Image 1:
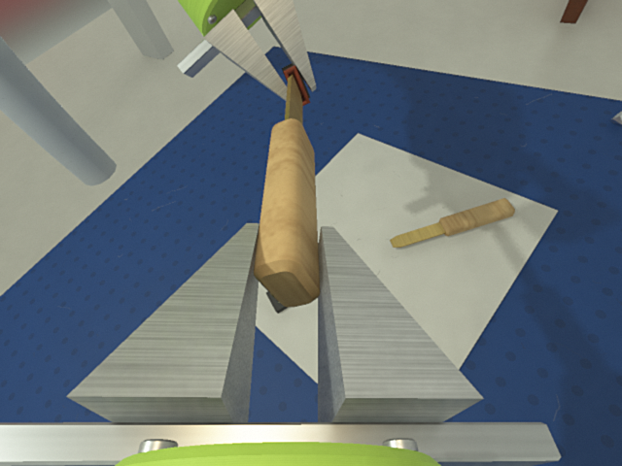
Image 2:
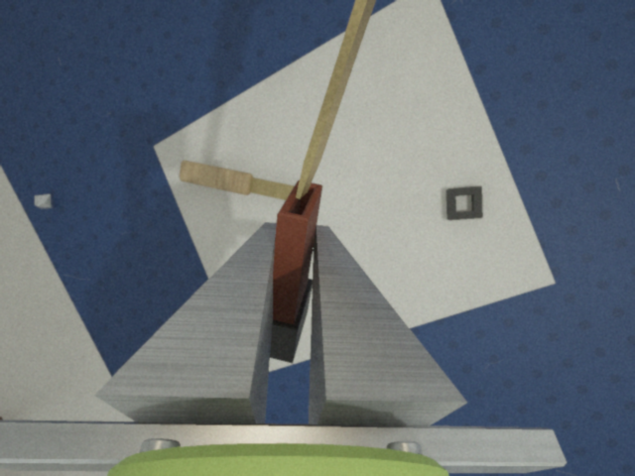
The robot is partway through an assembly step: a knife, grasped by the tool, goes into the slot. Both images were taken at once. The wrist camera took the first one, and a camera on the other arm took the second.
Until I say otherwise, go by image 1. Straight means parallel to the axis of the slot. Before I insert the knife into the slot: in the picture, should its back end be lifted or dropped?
Lifted
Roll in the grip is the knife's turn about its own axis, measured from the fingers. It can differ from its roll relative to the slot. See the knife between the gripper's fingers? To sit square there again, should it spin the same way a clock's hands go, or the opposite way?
It should spin the same way as a clock's hands, by 26°.
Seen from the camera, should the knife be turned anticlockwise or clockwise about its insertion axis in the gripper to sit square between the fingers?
Clockwise
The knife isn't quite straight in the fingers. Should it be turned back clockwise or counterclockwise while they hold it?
It should be turned back clockwise, 26 degrees.
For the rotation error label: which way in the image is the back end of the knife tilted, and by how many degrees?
Left, 2°
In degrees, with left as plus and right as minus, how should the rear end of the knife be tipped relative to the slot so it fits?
-2°
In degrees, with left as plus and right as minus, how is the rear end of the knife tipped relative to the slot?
+2°
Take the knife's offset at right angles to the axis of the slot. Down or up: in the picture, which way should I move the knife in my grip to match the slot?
down
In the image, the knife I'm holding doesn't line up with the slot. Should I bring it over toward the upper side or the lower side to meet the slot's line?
lower
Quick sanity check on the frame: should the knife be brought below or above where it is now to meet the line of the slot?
Below
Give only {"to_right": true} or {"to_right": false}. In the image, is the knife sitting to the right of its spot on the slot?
{"to_right": false}
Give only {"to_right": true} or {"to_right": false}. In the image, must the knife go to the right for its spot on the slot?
{"to_right": true}
